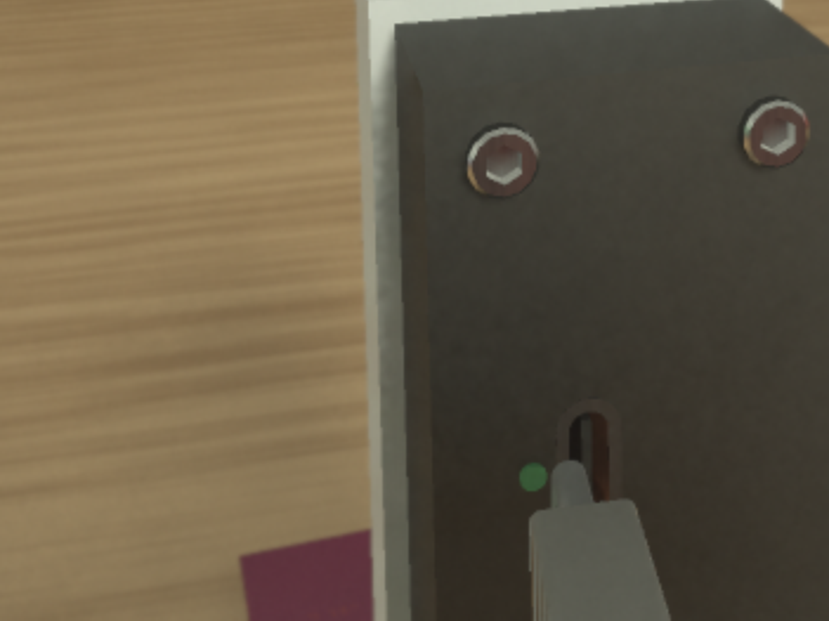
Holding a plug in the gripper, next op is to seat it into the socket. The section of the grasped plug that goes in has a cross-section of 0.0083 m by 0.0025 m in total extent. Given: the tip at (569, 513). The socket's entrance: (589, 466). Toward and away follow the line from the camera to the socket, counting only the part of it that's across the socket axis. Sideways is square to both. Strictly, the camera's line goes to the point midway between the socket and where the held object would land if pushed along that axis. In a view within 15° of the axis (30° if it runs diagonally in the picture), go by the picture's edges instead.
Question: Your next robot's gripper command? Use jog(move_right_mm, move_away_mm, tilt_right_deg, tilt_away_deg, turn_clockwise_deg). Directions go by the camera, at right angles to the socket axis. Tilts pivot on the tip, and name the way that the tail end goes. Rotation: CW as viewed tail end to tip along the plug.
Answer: jog(2.6, 1.3, 4, 2, 1)

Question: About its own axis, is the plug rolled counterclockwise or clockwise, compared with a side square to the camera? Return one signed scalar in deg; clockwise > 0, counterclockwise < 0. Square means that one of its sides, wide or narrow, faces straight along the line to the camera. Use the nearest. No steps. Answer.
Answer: 10.9
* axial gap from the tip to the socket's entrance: 6.1 mm
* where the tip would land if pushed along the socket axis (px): (551, 467)
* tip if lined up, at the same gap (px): (608, 511)
